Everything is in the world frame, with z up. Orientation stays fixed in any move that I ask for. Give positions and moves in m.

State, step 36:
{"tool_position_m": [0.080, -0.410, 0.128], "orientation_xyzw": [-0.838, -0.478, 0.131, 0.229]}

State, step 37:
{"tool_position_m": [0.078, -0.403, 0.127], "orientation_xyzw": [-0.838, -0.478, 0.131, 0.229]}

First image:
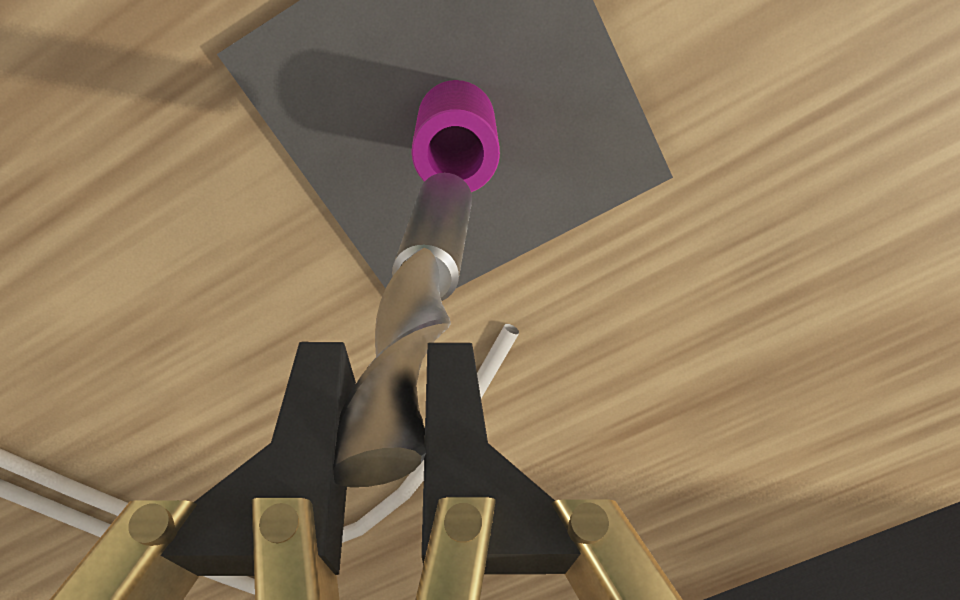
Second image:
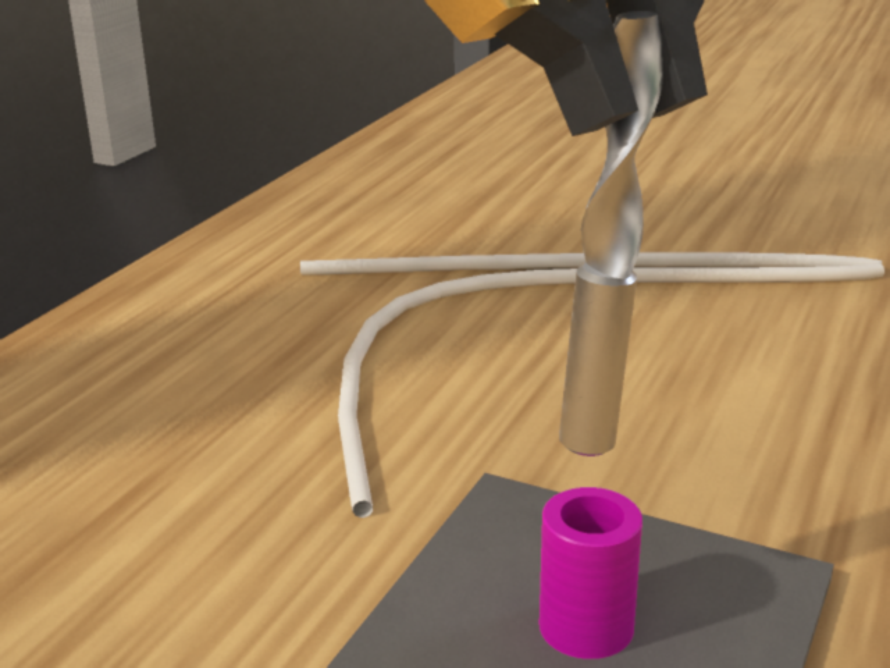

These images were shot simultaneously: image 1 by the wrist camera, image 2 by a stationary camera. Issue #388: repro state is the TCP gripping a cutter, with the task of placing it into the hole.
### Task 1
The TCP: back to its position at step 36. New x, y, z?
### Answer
[0.080, -0.410, 0.128]

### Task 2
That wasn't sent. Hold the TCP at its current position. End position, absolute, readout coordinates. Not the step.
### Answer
[0.078, -0.403, 0.127]
